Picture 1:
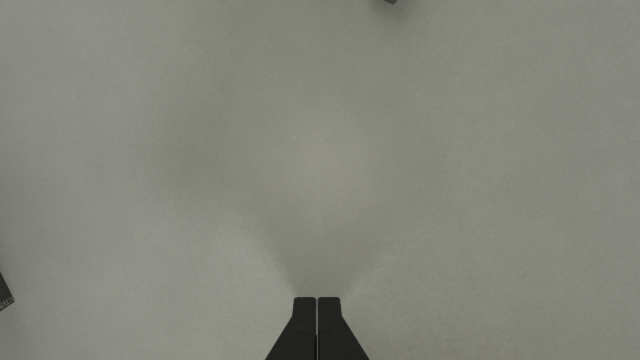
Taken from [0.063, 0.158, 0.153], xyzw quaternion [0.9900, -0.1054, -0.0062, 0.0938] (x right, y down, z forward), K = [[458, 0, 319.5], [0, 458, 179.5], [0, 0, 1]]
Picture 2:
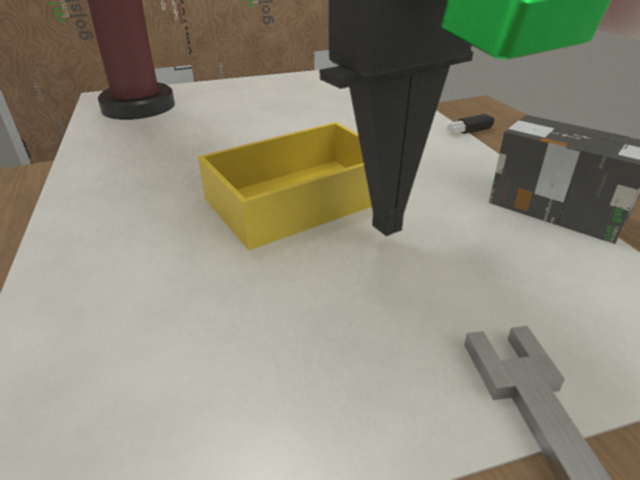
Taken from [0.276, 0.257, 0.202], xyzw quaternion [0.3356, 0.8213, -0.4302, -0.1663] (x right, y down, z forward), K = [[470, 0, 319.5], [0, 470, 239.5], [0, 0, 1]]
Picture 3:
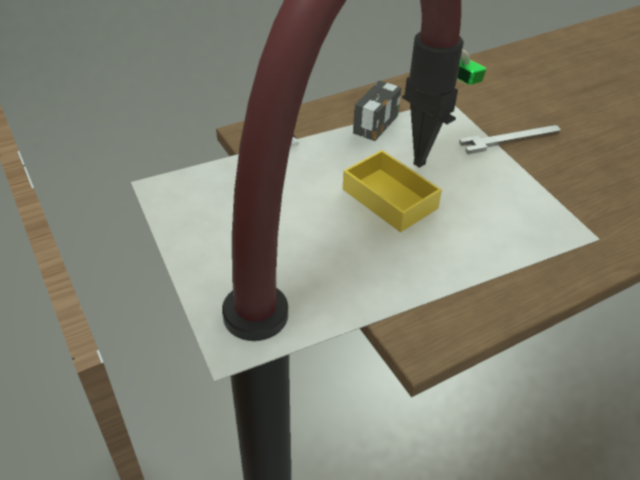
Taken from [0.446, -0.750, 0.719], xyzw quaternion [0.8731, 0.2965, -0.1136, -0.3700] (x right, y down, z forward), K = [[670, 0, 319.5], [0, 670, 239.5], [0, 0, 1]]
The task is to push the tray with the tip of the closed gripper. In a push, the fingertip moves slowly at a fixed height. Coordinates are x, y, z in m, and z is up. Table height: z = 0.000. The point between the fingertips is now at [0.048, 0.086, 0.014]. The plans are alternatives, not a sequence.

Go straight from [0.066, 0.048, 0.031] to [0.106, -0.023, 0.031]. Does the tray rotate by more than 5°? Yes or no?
Yes

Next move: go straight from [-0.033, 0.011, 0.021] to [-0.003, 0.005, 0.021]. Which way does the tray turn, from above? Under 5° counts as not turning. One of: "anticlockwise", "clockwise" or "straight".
straight

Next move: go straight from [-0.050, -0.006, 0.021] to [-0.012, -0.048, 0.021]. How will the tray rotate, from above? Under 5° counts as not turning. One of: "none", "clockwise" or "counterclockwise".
counterclockwise

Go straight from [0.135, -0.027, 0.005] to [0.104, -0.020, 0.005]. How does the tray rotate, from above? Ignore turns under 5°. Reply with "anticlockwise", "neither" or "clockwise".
neither

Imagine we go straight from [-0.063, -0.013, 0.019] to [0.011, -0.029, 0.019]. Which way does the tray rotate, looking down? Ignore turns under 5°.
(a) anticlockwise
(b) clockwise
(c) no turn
a

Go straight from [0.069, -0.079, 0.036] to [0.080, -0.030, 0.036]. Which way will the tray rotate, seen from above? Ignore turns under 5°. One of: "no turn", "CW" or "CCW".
CCW

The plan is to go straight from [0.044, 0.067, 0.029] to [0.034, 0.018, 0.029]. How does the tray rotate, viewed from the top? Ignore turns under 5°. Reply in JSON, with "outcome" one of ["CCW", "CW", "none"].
{"outcome": "CCW"}

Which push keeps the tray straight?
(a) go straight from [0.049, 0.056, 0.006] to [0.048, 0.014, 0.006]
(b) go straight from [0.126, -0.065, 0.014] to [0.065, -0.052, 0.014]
(a)

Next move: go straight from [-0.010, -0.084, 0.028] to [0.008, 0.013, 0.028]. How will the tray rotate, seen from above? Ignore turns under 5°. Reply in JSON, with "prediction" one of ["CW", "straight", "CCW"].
{"prediction": "CW"}

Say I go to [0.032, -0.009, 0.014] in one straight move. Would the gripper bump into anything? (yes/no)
yes

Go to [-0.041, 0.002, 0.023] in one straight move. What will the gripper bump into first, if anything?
The tray

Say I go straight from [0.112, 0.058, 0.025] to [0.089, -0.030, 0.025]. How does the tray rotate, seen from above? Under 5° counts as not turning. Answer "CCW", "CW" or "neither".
CW

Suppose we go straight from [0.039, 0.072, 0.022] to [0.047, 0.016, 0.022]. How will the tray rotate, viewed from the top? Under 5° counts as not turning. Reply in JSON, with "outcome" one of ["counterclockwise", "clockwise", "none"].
{"outcome": "none"}

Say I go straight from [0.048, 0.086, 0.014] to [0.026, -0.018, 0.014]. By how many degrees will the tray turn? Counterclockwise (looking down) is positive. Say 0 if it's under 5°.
27

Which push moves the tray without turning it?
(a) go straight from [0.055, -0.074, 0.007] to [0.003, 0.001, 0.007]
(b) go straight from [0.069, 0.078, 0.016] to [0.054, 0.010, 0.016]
(b)
